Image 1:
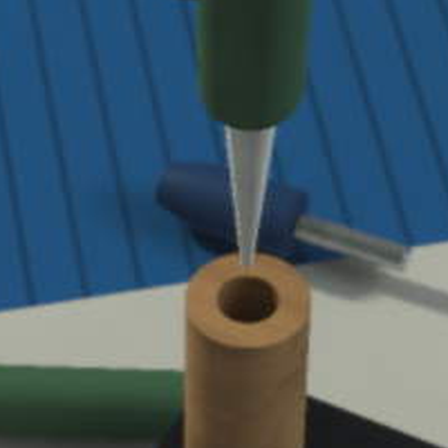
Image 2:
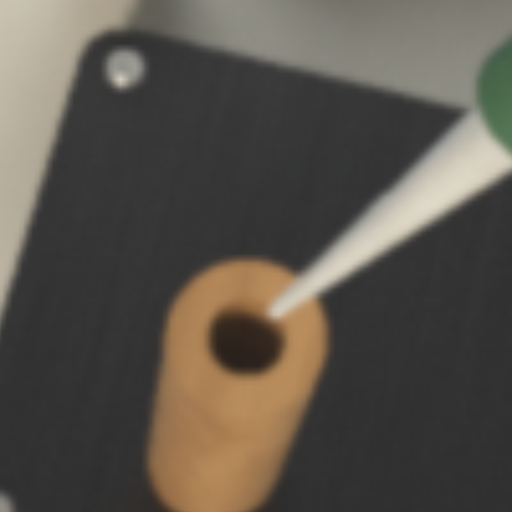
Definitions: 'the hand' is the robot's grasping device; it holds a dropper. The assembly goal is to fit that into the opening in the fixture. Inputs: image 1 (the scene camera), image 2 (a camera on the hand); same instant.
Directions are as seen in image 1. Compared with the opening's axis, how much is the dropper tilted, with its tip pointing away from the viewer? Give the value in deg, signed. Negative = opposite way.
20.1
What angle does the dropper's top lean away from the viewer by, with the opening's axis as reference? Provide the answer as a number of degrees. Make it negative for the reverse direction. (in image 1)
-20.1
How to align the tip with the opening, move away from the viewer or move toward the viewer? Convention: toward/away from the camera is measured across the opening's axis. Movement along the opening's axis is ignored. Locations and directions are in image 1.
away
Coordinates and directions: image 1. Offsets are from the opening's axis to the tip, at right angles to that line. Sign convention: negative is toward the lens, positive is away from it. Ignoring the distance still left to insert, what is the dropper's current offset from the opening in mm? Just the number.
-1.8
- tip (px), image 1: [246, 264]
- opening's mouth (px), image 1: [247, 299]
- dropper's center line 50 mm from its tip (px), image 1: [252, 62]
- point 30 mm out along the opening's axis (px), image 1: [253, 110]
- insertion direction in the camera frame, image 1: [0.07, 0.65, 0.76]
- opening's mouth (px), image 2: [247, 337]
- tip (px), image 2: [274, 312]
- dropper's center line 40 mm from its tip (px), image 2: [498, 135]
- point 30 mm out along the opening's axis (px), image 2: [274, 235]
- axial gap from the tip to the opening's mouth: 0.79 cm
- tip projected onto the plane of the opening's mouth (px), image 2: [267, 336]
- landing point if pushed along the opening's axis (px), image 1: [245, 311]
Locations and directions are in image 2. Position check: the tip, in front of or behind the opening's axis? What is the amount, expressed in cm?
behind, 0.06 cm
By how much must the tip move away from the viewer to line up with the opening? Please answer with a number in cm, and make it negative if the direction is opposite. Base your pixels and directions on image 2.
-0.06
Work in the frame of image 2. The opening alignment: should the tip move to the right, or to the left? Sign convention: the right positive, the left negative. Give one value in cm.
-0.17
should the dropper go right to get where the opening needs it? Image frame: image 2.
no
